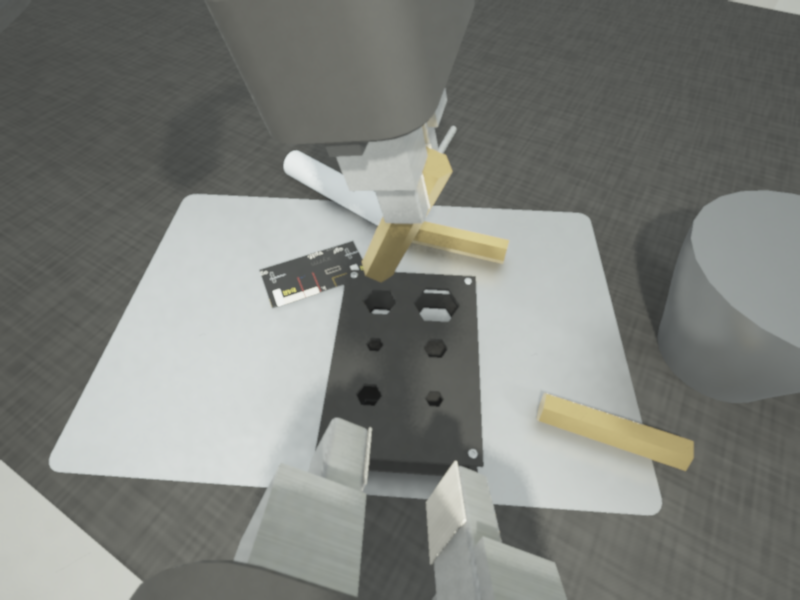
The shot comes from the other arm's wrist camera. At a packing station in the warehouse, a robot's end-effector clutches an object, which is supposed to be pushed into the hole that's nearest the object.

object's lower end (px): [377, 268]
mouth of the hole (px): [379, 300]
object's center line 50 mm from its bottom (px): [406, 211]
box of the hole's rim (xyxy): [364, 289, 395, 313]
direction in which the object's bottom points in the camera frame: [-0.33, 0.51, 0.80]
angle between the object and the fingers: 32.4 degrees
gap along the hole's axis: 30 mm
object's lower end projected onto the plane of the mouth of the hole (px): [379, 299]
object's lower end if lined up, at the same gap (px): [378, 270]

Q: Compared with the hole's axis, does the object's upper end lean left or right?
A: right

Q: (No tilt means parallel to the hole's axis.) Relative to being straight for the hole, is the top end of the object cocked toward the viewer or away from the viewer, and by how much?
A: Toward the viewer, 5.2°

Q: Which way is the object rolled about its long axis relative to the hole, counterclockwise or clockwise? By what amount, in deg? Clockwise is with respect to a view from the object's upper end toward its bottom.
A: clockwise, 10.5 degrees

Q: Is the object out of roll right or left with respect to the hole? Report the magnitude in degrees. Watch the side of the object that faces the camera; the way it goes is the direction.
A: left, 10.5 degrees
